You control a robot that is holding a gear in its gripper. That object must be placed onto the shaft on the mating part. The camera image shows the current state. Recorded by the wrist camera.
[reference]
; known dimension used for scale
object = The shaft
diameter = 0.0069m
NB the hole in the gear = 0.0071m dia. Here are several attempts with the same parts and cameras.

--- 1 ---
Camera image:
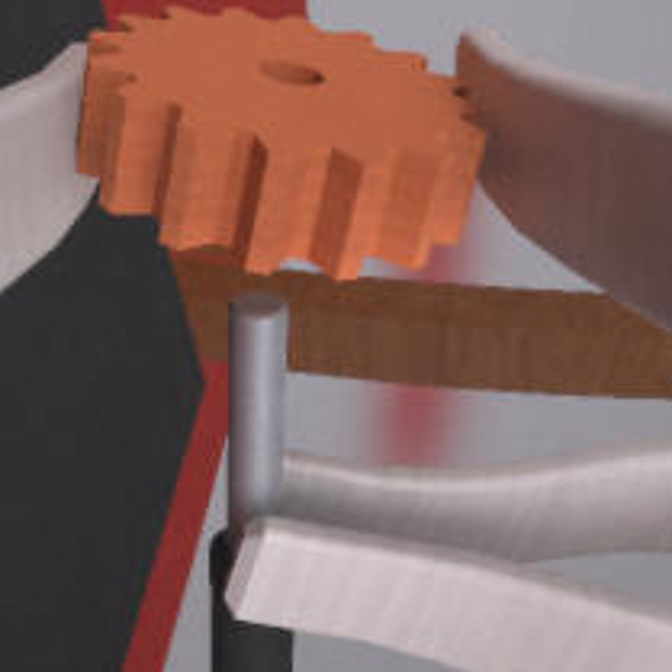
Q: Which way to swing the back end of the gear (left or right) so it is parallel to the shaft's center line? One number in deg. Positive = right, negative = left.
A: -9

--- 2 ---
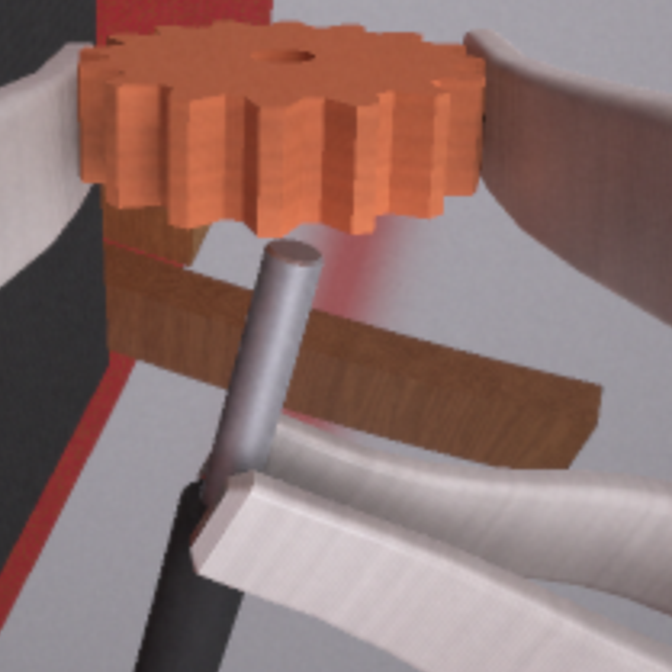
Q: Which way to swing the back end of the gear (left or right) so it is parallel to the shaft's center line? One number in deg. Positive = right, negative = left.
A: 12

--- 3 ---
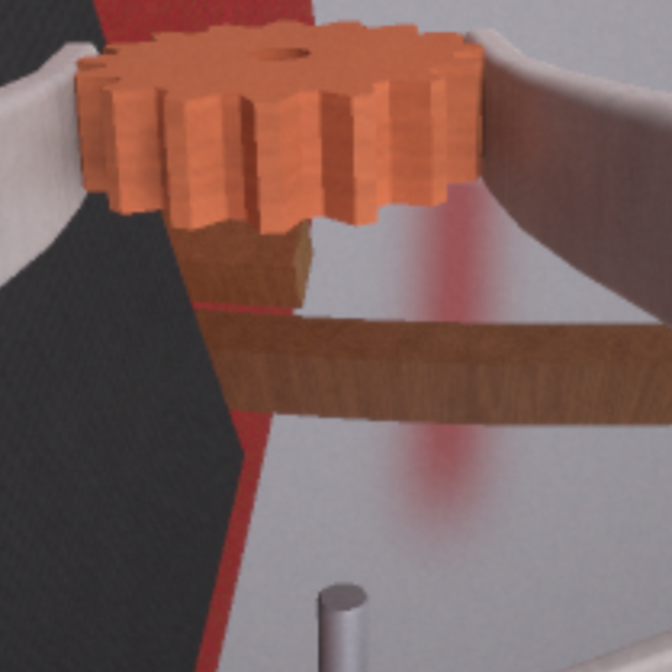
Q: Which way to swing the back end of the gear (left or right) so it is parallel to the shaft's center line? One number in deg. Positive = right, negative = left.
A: 0

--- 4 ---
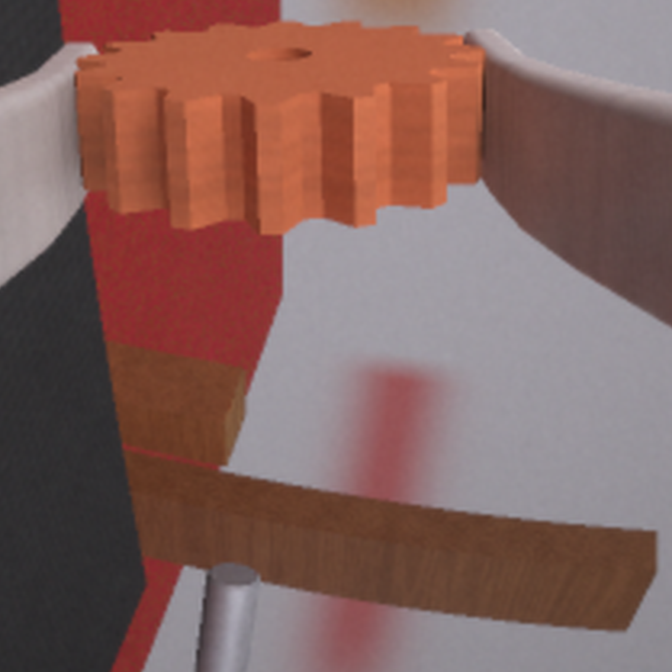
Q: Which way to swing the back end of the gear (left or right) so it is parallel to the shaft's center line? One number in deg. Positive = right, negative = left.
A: 8

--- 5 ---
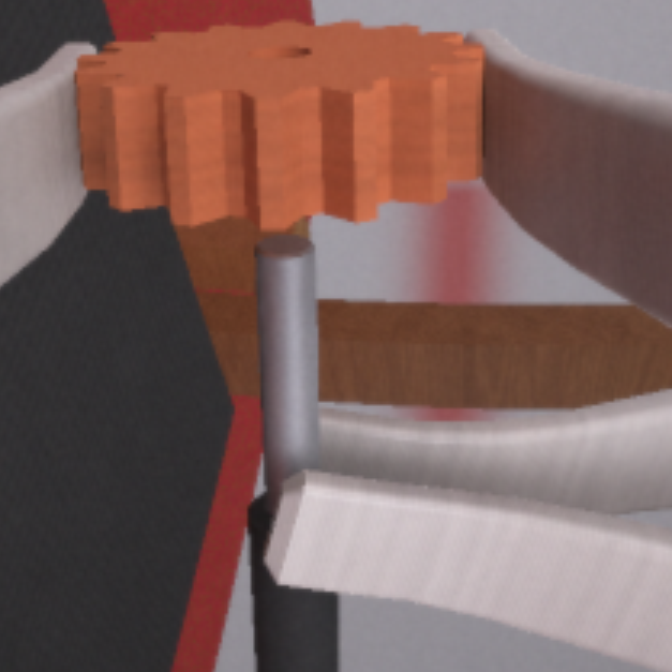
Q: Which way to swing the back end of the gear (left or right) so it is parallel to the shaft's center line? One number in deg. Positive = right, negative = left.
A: 0

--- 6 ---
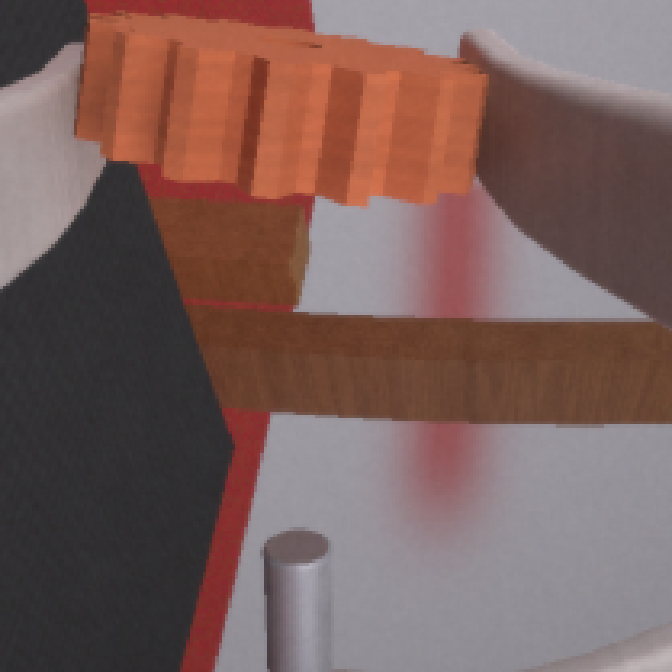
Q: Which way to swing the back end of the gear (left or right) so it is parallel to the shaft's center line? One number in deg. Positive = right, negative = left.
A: -10

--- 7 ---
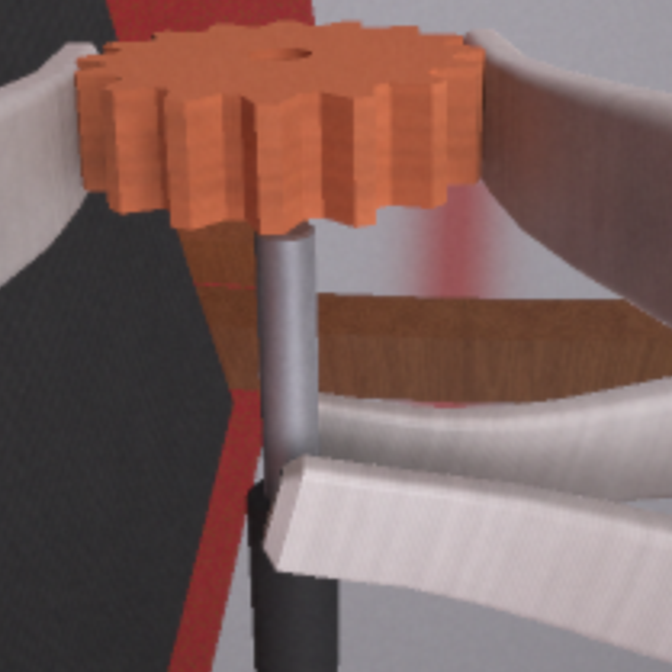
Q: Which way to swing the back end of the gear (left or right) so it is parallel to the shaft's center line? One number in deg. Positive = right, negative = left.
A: 0

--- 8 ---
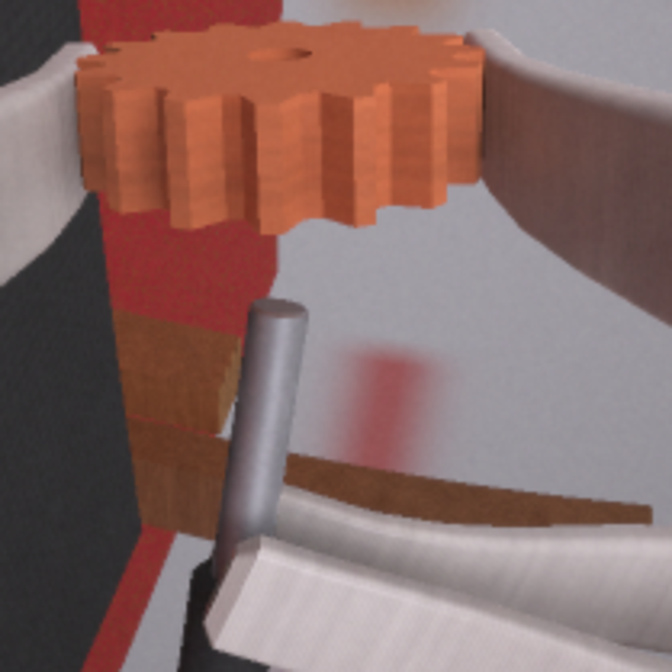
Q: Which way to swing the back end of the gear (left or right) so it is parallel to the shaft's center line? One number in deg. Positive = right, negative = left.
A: 9
